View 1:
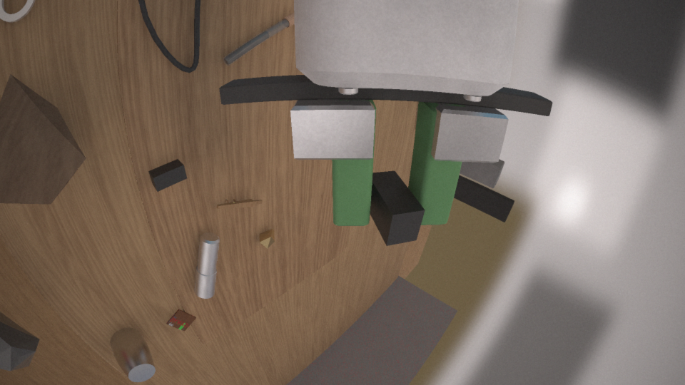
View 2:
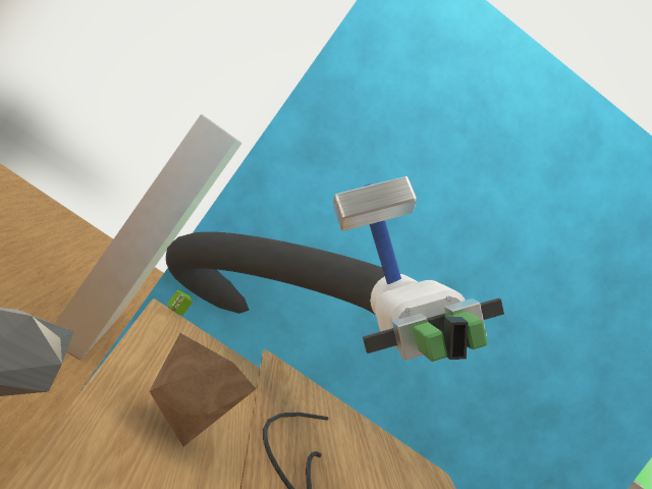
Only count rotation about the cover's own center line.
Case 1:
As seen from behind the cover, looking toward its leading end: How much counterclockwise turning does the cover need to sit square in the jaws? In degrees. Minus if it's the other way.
-14.2
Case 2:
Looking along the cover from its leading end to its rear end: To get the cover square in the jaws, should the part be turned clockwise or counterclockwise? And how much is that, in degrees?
Counterclockwise, 14.2°
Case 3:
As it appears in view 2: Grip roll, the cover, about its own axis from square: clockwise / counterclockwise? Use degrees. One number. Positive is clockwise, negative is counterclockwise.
14.2
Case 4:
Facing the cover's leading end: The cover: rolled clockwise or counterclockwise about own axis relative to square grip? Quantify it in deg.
Clockwise, 14.2°
